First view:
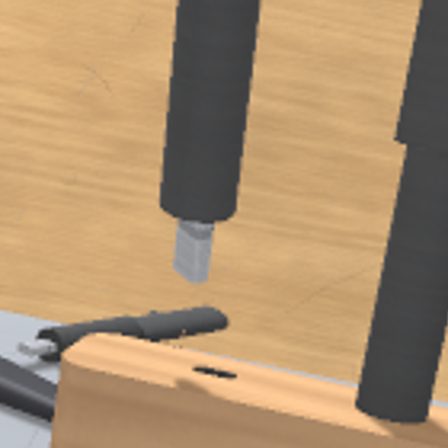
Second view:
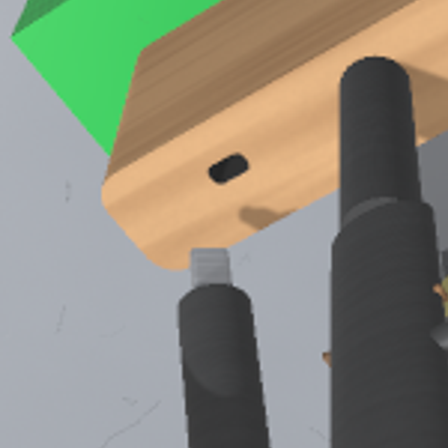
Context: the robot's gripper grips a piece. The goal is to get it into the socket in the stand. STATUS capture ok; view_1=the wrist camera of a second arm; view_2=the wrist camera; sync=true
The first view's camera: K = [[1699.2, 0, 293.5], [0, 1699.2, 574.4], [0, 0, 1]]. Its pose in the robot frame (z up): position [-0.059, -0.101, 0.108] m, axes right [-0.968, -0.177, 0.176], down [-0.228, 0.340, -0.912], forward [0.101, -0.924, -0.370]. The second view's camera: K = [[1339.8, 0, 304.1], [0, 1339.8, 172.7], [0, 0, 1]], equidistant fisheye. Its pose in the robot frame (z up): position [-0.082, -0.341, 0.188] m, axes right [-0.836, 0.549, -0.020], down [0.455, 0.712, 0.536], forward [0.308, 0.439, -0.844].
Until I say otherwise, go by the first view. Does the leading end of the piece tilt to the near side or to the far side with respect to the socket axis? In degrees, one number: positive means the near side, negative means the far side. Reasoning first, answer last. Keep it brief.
If it were straight, the piece would be seen about 78° from end-on
It's seen about 63° from end-on
Its tail end leans 78 - 63 = 15° to the near side, so its leading end points to the far side
Answer: -15
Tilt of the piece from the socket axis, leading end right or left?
Right
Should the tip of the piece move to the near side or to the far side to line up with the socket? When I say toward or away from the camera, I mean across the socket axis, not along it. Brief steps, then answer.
The first view: leading end at (190, 274), socket at (214, 372)
The second view: leading end at (208, 254), socket at (228, 168)
Let g be the gap along the axis, d the offset away from the first view's camera, and s the offset to the right in the first view
s ≈ -4.3 mm
In the first view it looks 9.8 mm out along the axis: 0.96 g + 0.27 d = 9.8
In the second view it looks -1.0 mm across the axis (right is positive): -0.79 d + 0.61 s = -1.0
Solving: g = 10.8 mm, d = -2.1 mm
Answer: Far side
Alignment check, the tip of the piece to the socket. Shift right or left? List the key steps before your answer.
Leading end at (190, 274), socket at (214, 372)
Gap along the axis ≈ 10.7 mm
Pushed straight in, it lands at (175, 370)
Its miss has a component of 39.2 px left
Scale that way ≈ 9.2 px/mm
Offset = 39.2 / 9.2 = 4.3 mm
Answer: Right
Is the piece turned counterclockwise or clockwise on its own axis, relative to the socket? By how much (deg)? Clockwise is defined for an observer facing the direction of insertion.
Clockwise, 41°
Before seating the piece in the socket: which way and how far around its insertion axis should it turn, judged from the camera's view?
counterclockwise 41°
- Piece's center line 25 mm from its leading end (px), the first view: (214, 43)
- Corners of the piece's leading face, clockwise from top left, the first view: (170, 267), (187, 263), (210, 281), (192, 285)
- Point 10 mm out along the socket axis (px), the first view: (229, 283)
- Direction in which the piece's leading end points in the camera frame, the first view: [-0.13, 0.79, 0.59]
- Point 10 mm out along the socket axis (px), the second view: (222, 217)
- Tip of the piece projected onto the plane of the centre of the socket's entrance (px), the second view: (215, 200)
